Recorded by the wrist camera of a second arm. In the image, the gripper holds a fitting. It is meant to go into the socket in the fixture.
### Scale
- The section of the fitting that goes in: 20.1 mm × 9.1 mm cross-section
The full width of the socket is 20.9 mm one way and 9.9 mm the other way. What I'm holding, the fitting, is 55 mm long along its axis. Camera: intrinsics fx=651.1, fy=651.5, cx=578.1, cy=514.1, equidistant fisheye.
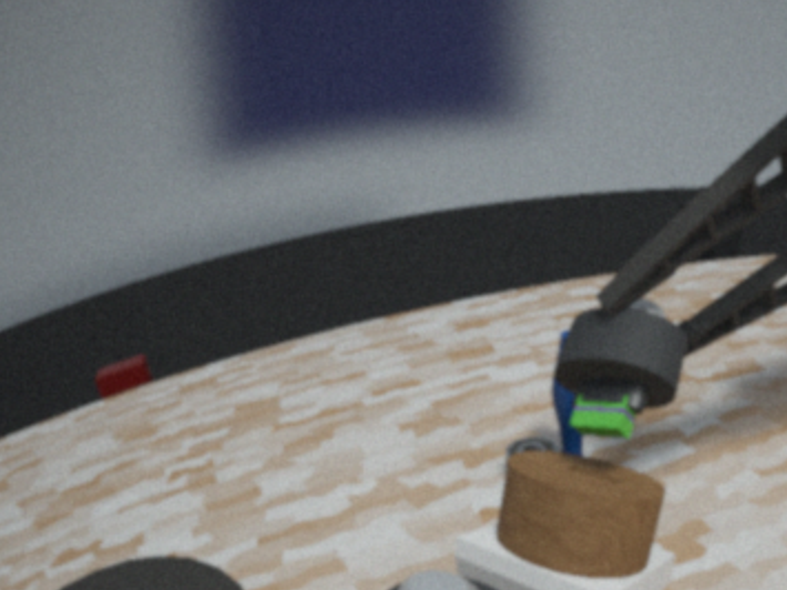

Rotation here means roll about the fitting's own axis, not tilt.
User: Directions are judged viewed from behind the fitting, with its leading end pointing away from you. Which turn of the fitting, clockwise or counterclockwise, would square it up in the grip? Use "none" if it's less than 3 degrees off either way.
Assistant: Counterclockwise
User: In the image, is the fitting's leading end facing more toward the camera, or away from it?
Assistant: Toward
